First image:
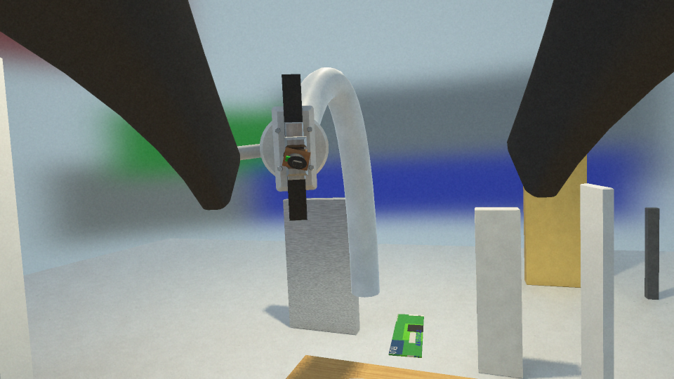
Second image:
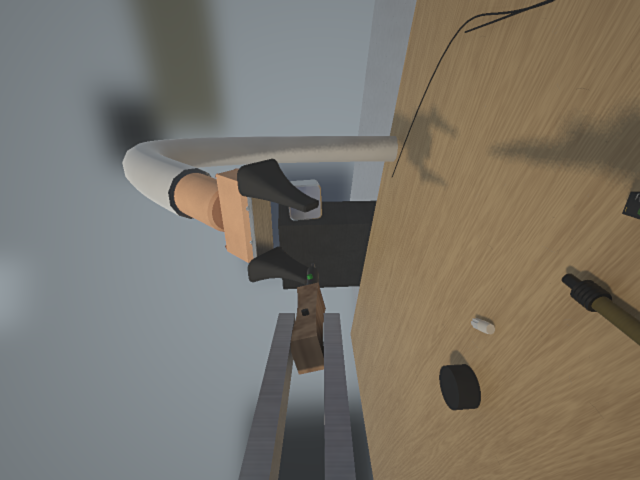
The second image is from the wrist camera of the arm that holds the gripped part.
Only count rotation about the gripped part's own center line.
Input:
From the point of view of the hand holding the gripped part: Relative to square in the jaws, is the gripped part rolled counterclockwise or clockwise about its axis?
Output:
Counterclockwise

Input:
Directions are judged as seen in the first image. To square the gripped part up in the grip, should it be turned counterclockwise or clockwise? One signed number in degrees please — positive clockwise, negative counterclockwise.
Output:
-14
